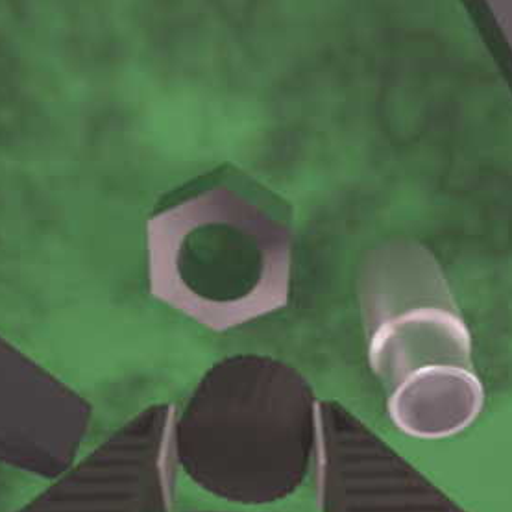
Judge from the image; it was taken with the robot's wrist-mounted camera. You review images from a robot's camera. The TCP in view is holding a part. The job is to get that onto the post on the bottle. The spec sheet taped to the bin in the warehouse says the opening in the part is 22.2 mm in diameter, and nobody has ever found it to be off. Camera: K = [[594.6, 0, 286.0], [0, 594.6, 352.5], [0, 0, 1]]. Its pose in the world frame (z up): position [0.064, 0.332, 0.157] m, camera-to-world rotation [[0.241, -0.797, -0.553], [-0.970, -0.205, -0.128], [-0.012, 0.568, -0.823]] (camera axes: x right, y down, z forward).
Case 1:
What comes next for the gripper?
Swing the part's tail end 10° to the right and 2° further from the camera, pivoting on its leading end. Move the part 40.2 mm to the right and 7.5 mm further from the camera. Then guide it straight on.
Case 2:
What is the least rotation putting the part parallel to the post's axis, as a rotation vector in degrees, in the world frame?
[10, 2, 0]
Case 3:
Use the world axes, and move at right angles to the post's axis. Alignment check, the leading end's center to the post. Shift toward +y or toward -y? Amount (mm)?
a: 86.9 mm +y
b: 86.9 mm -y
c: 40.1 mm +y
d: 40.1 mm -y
d
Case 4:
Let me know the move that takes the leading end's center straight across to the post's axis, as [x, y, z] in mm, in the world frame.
[8.3, -40.1, 0.0]
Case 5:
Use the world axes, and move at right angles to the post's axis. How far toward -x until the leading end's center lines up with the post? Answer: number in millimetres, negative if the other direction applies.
-8.3
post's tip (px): (435, 404)
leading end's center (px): (257, 405)
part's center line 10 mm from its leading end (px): (247, 434)
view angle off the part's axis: 41°
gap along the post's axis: 2.7 mm
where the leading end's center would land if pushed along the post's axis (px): (258, 397)
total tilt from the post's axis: 10°
